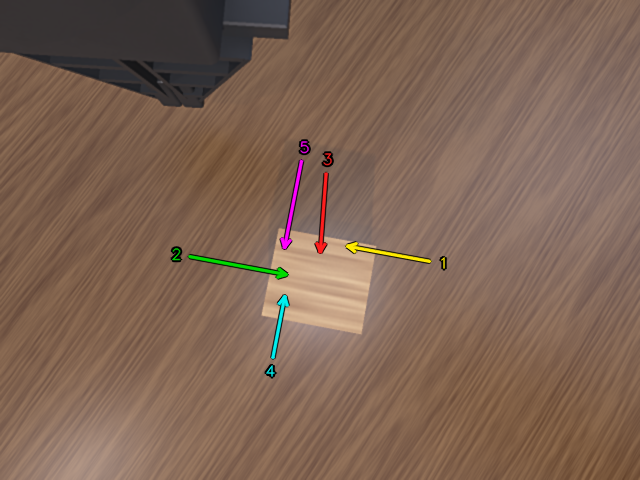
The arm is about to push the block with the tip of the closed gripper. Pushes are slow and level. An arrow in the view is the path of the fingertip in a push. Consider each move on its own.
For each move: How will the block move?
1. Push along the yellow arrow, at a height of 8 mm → It slides, and turns counterclockwise by about 35° (seen from above).
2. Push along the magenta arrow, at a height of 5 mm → It slides, and turns counterclockwise by about 15° (seen from above).
